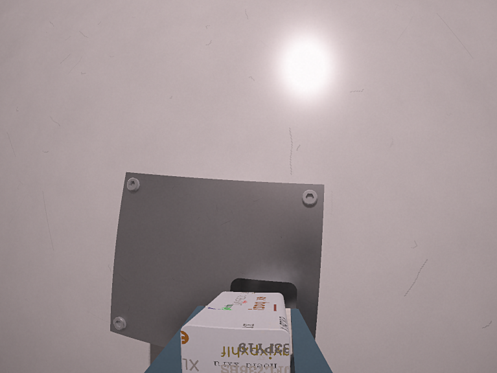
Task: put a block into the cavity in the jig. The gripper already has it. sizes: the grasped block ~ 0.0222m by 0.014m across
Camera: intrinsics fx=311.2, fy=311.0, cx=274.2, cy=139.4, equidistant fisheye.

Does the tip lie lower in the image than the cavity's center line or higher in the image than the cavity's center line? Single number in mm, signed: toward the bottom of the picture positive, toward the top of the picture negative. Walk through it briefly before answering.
Tip at (251, 311), cavity at (262, 302)
Gap along the axis ≈ 10.5 mm
Pushed straight in, it lands at (256, 305)
Its miss has a component of 4.0 px toward the bottom of the picture
Scale that way ≈ 2.48 px/mm
Offset = 4.0 / 2.48 = 1.6 mm
=> 1.6
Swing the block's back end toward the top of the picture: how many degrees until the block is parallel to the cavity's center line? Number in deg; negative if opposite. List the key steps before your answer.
Tip at (251, 311)
30 mm back along its center line: (242, 335)
If it were straight, that would be at (231, 333)
The difference has a component of 0.8 px toward the bottom of the picture
At about 3.54 px/mm, that's 0.8 / 3.54 = 0.2 mm
Its back end leans asin(0.2 / 30) = 0° that way
=> 0
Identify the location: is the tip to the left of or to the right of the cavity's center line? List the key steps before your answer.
Tip at (251, 311), cavity at (262, 302)
Gap along the axis ≈ 10.5 mm
Pushed straight in, it lands at (256, 305)
Its miss has a component of 6.3 px to the left
Scale that way ≈ 2.62 px/mm
Offset = 6.3 / 2.62 = 2.4 mm
=> left
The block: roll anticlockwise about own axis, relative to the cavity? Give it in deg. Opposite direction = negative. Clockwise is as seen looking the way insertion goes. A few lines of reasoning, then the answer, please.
Across its tip, its midline runs from (219, 310) to (283, 311)
Matched to the cavity, that would run from (219, 307) to (283, 313)
So it's rolled about 4° anticlockwise
=> 4
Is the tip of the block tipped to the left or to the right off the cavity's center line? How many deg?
6° left
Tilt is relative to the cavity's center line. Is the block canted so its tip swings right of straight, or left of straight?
Left
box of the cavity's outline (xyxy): [228, 277, 297, 326]
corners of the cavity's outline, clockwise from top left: (231, 277), (297, 282), (294, 326), (228, 319)
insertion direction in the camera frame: [0.10, 0.33, 0.94]
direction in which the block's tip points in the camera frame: [0.00, 0.33, 0.95]
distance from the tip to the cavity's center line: 2.9 mm
